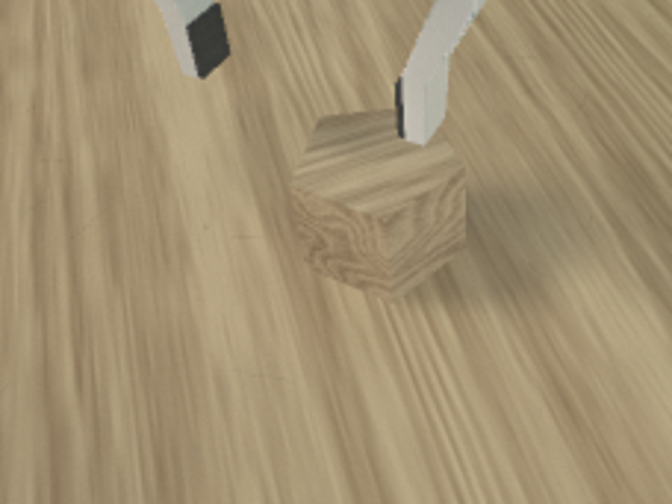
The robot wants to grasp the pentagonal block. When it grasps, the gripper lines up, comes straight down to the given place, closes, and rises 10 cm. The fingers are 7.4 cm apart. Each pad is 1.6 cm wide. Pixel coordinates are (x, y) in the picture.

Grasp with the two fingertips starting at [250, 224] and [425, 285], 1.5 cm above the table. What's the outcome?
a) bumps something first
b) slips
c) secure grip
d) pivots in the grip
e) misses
c
